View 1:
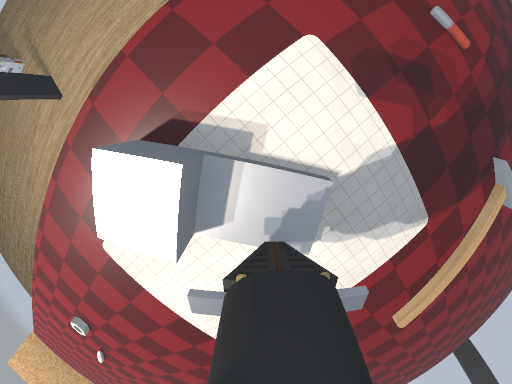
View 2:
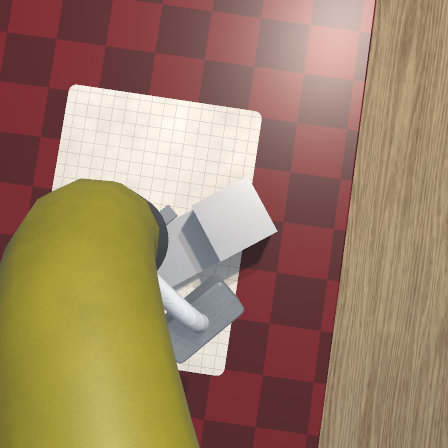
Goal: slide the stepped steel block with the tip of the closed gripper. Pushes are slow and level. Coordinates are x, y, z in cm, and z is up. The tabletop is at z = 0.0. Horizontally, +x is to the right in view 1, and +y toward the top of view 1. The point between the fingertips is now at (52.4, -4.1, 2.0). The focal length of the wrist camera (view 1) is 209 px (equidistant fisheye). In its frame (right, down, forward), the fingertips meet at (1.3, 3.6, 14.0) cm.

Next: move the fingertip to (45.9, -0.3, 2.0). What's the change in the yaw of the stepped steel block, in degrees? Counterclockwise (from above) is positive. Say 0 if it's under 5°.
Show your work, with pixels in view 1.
The push goes from (274, 244) to (176, 192).
In view 1, it goes mostly left.
The center of mass is at (183, 196).
The push's line passes through the center of mass.
Pushing left, through the center of mass, slides it with almost no turn.
Answer: 0

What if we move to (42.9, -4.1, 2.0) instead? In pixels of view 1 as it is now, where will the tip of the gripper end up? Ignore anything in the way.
(148, 238)

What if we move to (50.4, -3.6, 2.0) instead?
(245, 239)

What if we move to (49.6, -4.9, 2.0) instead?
(234, 253)

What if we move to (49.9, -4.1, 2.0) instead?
(238, 244)

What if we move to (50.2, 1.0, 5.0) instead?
(234, 185)
